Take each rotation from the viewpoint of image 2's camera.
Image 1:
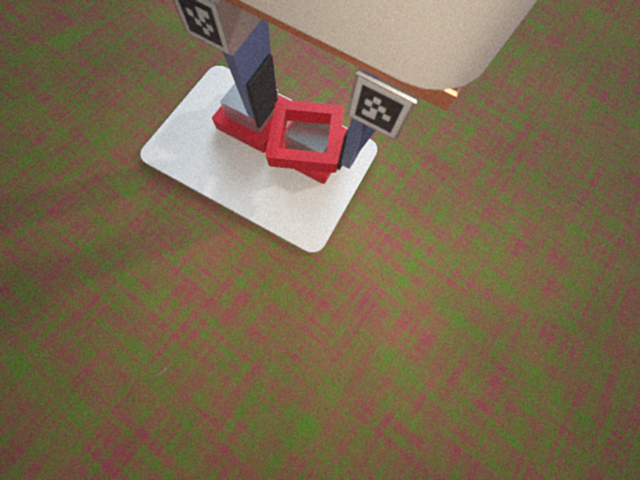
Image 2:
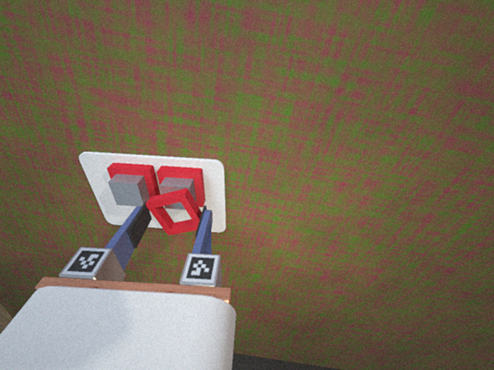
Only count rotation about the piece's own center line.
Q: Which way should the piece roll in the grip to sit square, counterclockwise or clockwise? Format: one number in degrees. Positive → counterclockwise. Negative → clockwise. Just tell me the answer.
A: -22
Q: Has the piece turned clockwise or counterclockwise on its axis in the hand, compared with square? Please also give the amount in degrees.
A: Counterclockwise, 22°
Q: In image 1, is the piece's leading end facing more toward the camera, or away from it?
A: Away
